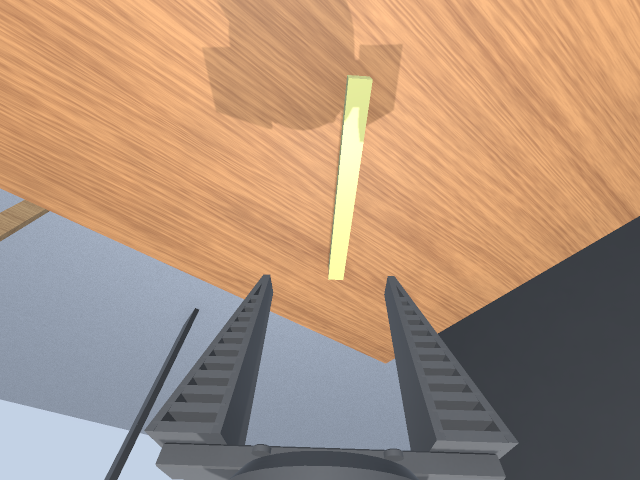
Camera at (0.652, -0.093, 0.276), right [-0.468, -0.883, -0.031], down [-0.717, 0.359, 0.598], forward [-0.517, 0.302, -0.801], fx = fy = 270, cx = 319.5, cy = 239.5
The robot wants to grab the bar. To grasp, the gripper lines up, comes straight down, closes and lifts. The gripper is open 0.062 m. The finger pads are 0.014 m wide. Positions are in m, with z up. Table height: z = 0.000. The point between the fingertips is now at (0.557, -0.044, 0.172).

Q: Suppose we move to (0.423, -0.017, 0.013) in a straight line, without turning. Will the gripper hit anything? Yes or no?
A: Yes
